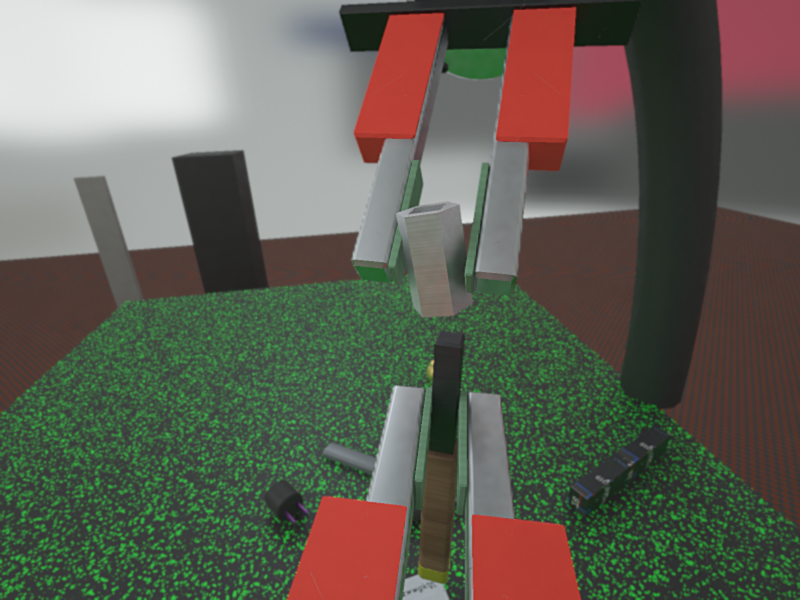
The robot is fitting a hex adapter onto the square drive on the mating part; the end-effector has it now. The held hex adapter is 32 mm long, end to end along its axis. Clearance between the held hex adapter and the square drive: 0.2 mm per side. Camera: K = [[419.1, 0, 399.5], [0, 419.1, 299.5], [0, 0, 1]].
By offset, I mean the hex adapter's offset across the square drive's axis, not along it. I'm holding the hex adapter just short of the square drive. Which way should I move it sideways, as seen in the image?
Right.

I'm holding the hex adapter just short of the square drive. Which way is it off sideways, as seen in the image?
Left.

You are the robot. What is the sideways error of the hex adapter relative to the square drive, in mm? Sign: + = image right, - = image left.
-3.2 mm

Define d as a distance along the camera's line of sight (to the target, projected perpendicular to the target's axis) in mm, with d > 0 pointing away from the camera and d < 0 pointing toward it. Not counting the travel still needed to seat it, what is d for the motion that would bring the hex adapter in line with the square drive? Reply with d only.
1.5

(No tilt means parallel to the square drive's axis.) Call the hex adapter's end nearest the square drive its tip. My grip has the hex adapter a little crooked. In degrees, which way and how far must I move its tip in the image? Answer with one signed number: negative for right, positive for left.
11°

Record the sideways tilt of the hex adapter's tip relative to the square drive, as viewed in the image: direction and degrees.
Right, 11°

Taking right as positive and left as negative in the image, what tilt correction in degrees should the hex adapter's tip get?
-11°
